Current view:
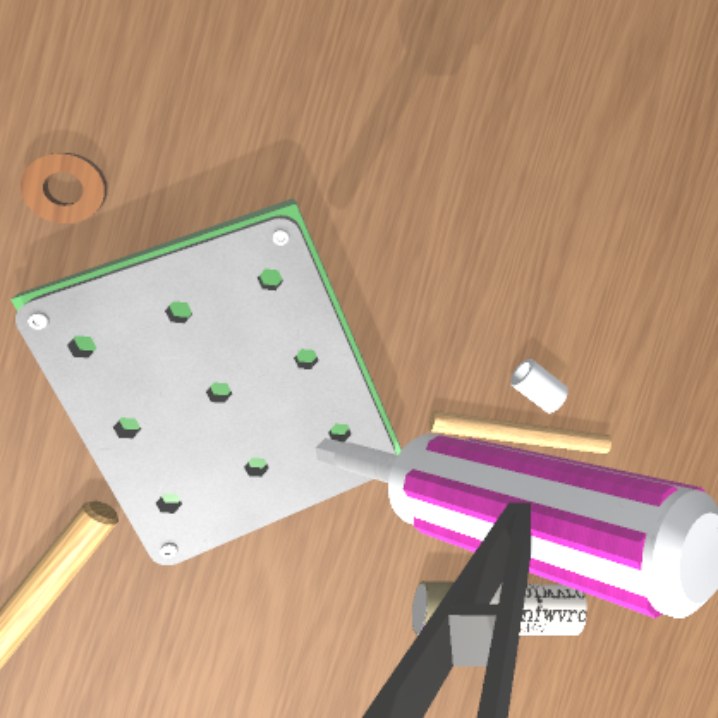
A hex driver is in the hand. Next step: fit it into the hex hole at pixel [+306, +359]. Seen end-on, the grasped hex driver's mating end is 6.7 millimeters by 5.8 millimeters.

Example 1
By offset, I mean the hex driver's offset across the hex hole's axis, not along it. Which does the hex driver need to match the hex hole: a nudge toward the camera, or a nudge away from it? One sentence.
It needs a nudge toward the camera.
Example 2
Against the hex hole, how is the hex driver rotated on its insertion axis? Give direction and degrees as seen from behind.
Clockwise 16°
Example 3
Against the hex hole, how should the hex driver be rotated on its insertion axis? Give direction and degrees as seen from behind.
Anticlockwise 16°
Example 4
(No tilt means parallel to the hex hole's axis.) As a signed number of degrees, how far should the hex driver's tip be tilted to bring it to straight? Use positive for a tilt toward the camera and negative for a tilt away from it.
+14°
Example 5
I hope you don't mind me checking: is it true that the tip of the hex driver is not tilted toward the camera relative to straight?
Yes
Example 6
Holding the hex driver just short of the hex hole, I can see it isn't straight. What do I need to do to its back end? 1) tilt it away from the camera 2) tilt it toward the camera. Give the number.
1
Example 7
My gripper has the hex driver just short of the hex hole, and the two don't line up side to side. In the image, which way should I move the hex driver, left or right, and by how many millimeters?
Left, 6 mm
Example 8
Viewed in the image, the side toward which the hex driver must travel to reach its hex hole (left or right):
Left
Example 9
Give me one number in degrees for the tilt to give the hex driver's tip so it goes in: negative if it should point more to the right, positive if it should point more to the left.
-28°
